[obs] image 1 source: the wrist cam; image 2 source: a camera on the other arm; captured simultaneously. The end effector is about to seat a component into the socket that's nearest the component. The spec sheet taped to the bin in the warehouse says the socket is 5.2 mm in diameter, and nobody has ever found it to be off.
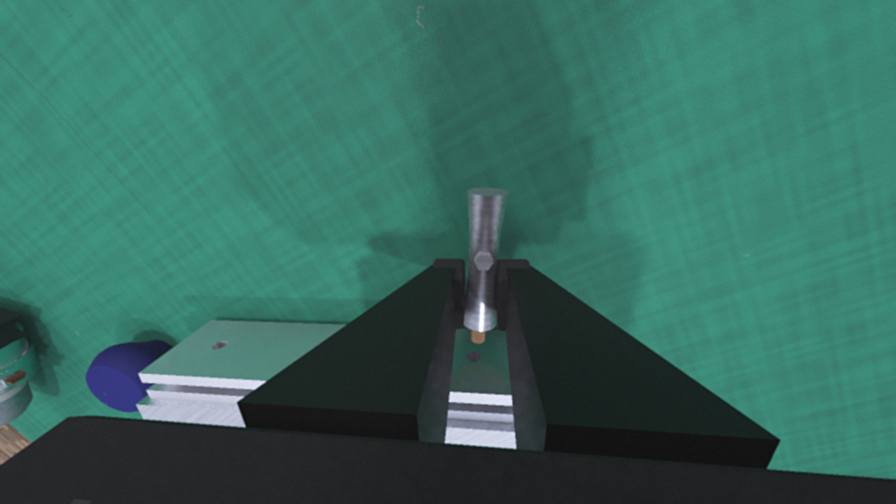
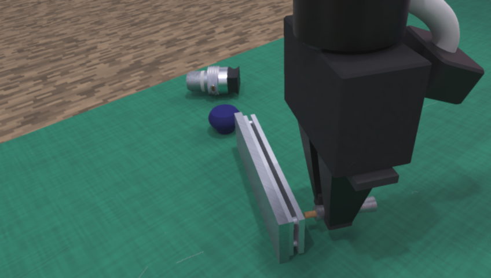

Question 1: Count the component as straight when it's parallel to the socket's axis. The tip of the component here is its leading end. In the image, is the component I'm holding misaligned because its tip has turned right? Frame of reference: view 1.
No
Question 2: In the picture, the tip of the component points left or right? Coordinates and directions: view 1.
left
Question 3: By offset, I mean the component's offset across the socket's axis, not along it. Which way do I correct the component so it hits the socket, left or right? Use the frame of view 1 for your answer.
left
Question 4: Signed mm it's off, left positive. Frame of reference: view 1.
-1.5 mm
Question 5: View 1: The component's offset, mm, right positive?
1.5 mm
